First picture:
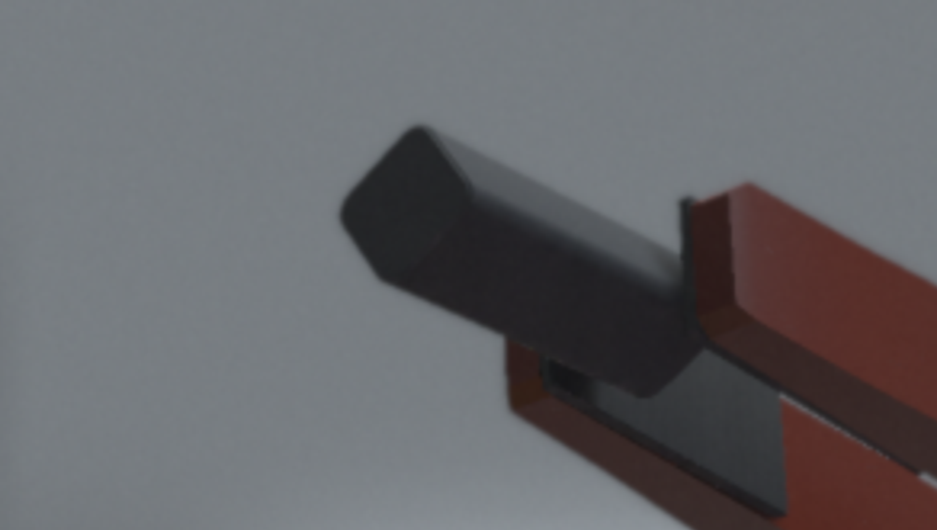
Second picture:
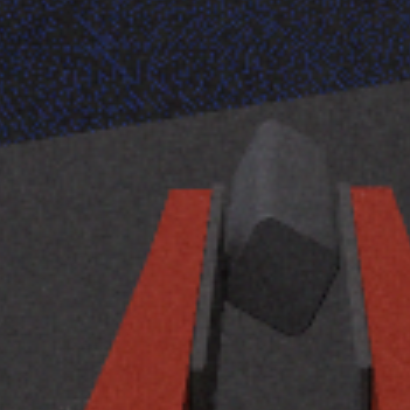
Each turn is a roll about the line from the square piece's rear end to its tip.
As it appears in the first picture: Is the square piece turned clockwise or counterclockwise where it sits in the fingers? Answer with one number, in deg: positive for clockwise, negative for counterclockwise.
-28

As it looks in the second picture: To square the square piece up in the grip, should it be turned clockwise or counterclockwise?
Counterclockwise
